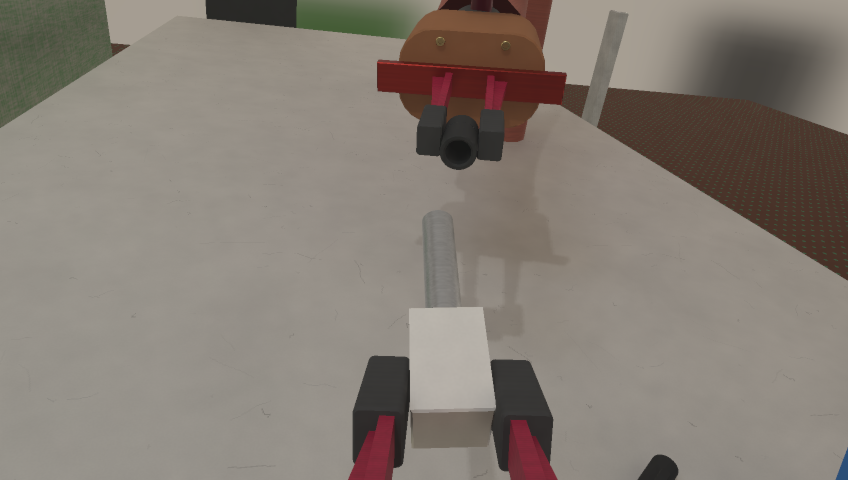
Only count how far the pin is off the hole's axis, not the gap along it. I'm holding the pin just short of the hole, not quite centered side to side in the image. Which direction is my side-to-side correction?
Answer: Rightward.
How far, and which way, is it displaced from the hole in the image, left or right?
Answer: 2.9 mm left
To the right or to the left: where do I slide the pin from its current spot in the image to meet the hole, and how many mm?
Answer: To the right, 2.9 mm
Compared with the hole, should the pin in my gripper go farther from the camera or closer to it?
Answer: It should go closer to the camera.
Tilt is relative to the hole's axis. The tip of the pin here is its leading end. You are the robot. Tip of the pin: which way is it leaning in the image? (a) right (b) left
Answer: b
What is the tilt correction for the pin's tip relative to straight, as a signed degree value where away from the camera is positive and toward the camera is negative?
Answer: +11.0°
